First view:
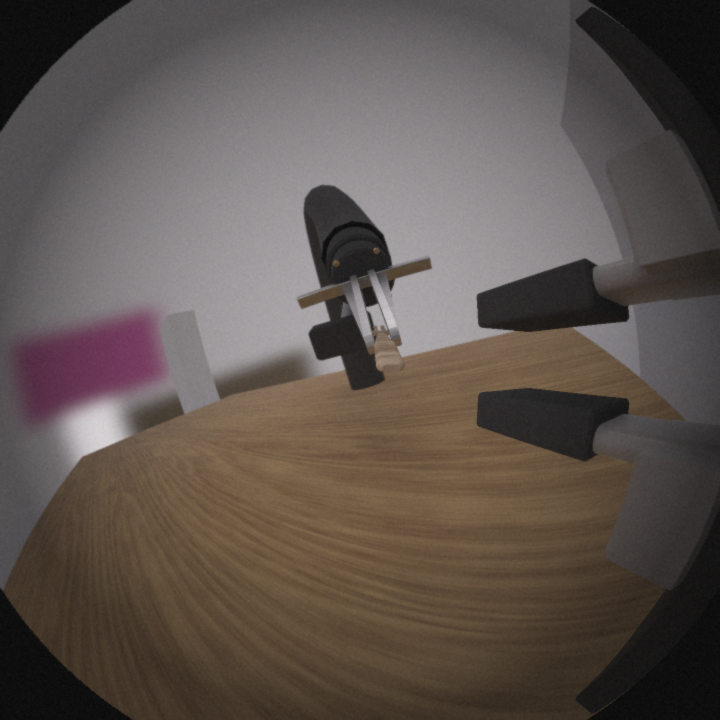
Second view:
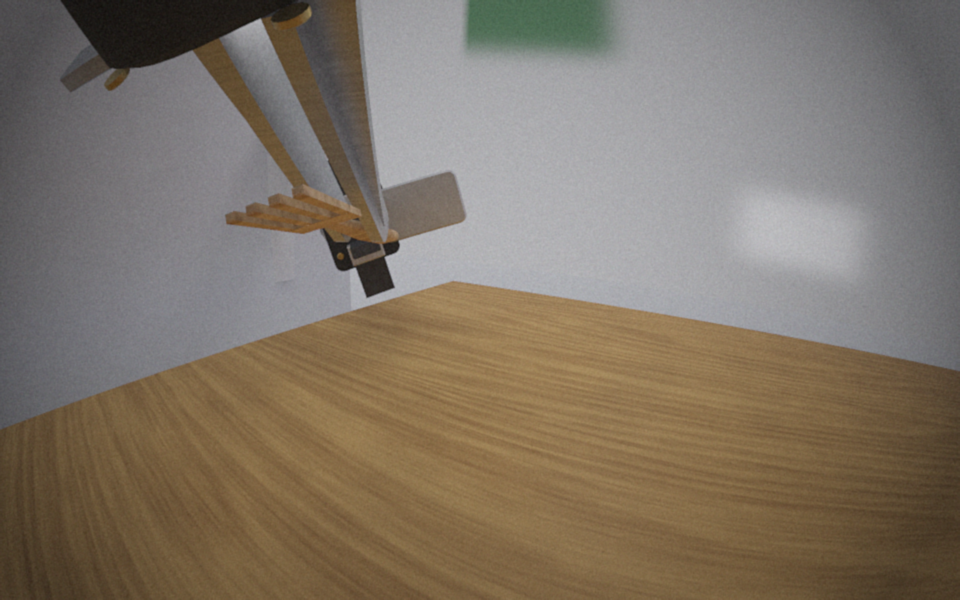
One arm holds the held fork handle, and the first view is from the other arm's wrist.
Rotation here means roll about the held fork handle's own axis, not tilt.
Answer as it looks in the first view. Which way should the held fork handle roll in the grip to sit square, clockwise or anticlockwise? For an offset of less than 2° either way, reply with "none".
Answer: Anticlockwise

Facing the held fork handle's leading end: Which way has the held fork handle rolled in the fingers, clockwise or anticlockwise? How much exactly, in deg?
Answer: 15° clockwise

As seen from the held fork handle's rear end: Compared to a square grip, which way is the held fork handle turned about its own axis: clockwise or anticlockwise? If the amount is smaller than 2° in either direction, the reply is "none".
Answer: Anticlockwise
